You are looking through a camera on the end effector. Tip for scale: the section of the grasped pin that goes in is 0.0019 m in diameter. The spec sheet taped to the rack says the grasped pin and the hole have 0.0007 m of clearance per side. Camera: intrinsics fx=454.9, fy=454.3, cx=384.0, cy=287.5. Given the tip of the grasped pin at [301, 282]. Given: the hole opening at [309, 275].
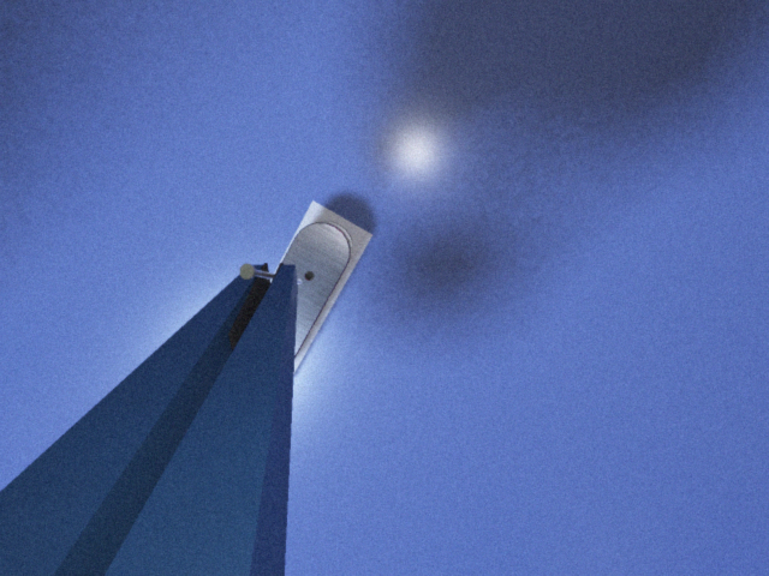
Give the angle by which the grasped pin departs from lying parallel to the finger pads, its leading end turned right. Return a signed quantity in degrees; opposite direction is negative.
12
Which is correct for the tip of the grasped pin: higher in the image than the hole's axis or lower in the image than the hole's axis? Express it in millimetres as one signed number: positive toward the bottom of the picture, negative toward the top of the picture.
-1.5
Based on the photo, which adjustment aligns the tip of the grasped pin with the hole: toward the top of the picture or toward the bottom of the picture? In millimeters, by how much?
1.5 mm down
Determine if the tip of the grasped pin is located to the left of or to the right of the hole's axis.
Right
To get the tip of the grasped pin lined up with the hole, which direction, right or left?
Left
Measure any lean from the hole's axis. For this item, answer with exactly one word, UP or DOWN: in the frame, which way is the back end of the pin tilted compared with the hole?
UP
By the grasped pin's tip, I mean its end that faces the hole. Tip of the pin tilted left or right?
Right
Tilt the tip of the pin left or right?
Left
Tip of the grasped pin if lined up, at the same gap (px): [298, 286]
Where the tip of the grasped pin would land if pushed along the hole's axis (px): [312, 271]
